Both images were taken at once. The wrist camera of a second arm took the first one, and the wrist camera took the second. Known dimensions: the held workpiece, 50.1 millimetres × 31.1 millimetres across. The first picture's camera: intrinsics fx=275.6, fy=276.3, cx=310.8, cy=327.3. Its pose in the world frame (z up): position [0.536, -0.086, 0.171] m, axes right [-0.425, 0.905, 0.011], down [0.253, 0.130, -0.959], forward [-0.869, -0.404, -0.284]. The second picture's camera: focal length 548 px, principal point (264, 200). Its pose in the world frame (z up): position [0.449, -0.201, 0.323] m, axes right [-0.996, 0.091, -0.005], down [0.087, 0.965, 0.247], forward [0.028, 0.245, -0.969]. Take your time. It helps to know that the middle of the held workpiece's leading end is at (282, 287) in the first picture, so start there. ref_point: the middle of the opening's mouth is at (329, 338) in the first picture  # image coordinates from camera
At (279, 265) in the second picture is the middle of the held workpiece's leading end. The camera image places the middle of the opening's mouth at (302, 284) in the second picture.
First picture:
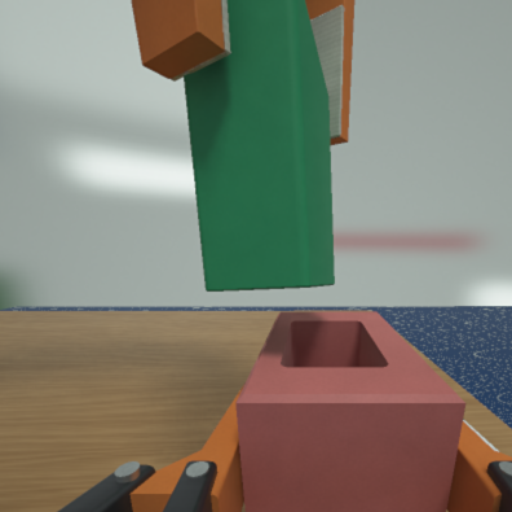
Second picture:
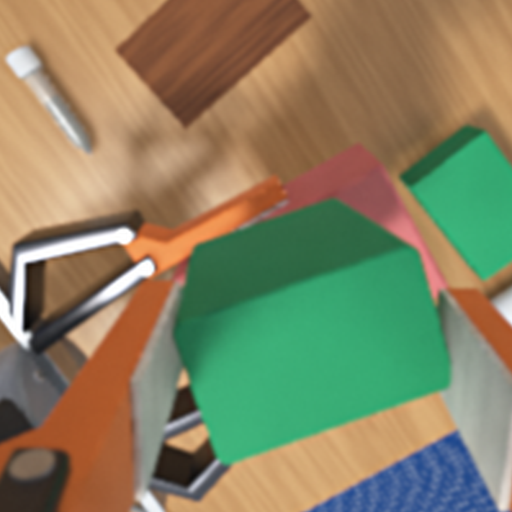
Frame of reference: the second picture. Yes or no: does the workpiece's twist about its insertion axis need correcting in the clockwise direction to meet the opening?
No

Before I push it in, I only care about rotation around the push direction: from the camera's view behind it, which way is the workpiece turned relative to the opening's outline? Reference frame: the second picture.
Clockwise

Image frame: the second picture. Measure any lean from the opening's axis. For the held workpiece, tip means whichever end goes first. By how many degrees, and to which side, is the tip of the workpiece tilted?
6° to the left

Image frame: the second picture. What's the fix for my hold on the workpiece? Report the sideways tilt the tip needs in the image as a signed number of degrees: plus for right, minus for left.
6°

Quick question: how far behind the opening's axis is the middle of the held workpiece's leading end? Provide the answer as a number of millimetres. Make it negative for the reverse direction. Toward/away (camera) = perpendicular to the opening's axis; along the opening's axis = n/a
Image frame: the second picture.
-15.4

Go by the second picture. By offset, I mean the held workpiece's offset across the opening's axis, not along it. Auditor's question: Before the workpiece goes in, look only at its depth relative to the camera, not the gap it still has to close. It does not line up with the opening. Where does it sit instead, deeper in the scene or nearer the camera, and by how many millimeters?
Nearer the camera, 15.4 mm

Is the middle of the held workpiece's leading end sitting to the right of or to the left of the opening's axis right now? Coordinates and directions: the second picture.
Left

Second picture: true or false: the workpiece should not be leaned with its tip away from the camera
true

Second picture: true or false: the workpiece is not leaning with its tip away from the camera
false

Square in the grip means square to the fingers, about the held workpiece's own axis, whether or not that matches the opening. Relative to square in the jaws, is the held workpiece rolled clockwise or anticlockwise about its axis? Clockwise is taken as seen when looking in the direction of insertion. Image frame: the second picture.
Anticlockwise
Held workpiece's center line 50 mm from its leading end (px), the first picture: (273, 133)
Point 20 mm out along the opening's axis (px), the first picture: (330, 285)
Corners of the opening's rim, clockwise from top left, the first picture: (291, 320), (360, 320), (391, 367), (279, 367)
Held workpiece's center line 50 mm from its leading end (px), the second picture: (301, 319)
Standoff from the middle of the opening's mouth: 19.2 mm
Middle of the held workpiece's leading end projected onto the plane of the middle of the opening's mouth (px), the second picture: (278, 246)
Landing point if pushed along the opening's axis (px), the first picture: (284, 338)
